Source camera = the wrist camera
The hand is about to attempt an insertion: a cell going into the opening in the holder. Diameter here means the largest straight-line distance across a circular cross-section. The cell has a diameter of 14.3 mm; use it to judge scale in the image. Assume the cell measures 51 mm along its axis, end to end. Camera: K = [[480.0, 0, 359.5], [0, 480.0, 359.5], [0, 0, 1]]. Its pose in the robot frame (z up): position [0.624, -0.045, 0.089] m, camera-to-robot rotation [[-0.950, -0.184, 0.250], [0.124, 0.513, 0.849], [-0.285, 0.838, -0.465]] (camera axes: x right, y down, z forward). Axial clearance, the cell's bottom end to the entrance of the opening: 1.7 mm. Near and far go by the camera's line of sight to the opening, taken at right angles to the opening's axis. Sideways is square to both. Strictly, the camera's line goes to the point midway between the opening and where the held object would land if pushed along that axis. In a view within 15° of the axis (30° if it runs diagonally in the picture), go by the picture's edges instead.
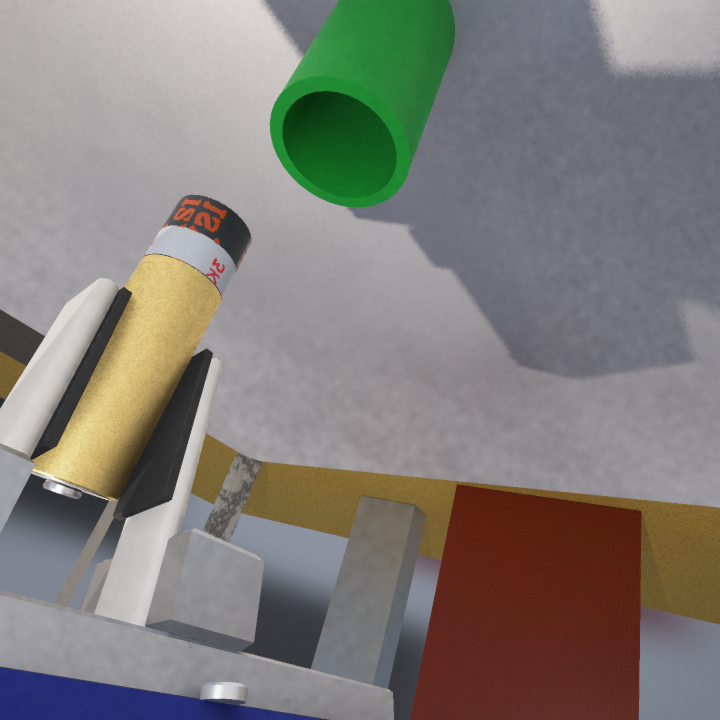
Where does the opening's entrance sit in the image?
(338, 150)
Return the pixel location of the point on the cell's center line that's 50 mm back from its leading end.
(65, 484)
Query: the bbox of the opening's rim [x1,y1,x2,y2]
[282, 91, 396, 198]
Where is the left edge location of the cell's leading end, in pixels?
(178, 202)
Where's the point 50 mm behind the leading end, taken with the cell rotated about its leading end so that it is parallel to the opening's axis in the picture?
(60, 482)
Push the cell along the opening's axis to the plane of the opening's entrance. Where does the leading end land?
(219, 217)
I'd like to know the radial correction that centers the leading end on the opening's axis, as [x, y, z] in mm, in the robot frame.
[-26.5, -16.4, 0.0]
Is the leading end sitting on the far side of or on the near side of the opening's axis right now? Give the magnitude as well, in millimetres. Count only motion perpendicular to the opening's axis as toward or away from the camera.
Far side, 29.1 mm
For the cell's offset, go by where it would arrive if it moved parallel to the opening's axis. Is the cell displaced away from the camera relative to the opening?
Yes
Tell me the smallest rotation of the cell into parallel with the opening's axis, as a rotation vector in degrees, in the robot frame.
[2, -1, 0]
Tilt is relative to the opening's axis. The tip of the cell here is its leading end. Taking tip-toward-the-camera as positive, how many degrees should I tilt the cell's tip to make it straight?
-2 degrees
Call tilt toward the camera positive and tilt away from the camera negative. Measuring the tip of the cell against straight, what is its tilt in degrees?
+2°
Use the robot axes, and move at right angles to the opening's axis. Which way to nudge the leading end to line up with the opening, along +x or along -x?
-x
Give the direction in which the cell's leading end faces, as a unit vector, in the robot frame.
[-0.02, -0.04, -1.00]
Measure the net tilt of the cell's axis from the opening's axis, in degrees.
2°
